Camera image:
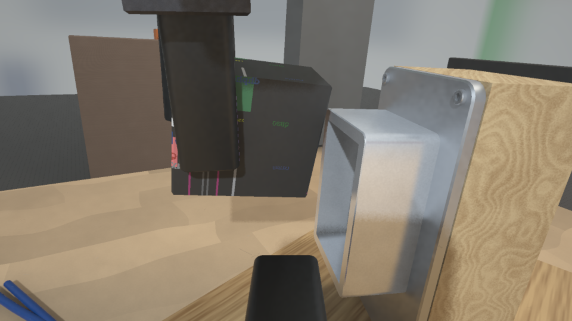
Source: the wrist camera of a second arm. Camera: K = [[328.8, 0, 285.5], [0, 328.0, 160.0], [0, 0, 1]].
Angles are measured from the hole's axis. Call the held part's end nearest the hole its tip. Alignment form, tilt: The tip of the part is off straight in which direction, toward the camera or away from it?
The tip is off straight by 4° away from the camera.
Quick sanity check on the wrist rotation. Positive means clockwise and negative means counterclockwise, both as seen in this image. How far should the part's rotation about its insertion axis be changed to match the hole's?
-9°
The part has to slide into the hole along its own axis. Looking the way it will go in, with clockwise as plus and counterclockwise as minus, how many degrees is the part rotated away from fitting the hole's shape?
+9°
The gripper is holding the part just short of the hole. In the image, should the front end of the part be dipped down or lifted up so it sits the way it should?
up
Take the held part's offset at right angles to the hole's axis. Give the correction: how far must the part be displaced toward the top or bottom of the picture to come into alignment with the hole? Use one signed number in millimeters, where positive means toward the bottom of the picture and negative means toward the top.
+31 mm
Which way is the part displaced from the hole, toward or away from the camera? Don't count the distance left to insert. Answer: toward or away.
away
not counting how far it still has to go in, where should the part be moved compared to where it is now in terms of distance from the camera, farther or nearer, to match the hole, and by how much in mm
nearer, 12 mm
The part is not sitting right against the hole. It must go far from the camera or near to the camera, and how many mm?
Near to the camera, by 12 mm.
